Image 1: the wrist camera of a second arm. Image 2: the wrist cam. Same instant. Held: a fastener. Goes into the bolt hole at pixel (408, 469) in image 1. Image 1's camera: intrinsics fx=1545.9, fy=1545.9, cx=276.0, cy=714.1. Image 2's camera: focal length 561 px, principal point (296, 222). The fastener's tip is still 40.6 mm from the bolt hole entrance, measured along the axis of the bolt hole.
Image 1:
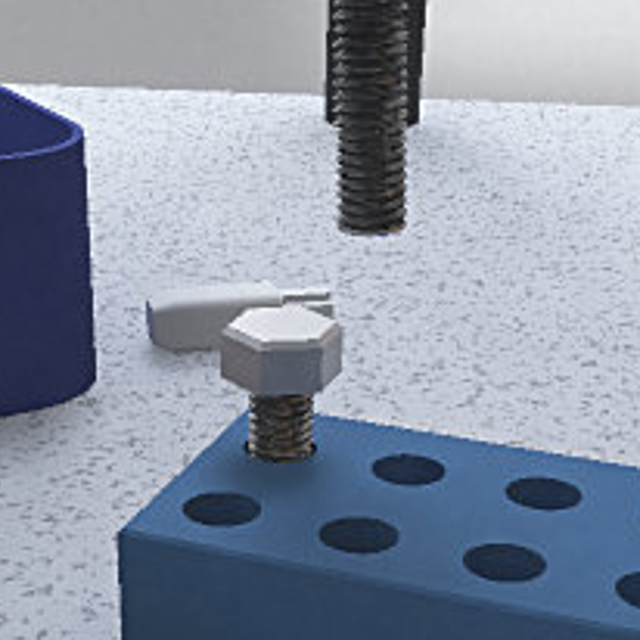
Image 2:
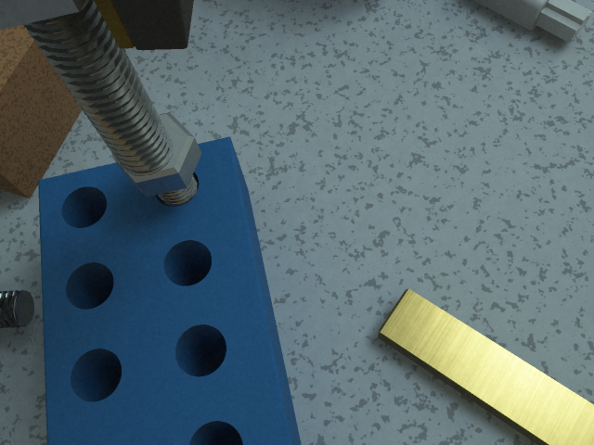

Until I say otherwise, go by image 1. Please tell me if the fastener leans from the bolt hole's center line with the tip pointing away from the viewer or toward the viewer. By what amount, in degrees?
0°

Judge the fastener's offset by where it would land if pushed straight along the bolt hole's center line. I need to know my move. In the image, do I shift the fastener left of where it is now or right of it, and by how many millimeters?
Right of it, 8.7 mm

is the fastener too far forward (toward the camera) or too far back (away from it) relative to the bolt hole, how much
too far back, 5.6 mm

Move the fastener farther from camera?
No

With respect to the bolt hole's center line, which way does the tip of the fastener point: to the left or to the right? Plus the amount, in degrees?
Right, 3°
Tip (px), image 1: (371, 227)
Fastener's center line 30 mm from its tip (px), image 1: (370, 32)
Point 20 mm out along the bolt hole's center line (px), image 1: (416, 361)
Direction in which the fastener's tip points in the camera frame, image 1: [0.04, 0.84, 0.55]
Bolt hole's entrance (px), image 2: (187, 262)
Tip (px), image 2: (146, 153)
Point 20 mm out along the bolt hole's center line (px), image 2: (166, 235)
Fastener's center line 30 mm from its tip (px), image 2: (87, 54)
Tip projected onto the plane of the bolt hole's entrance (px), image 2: (192, 227)
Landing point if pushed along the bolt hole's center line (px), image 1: (360, 454)
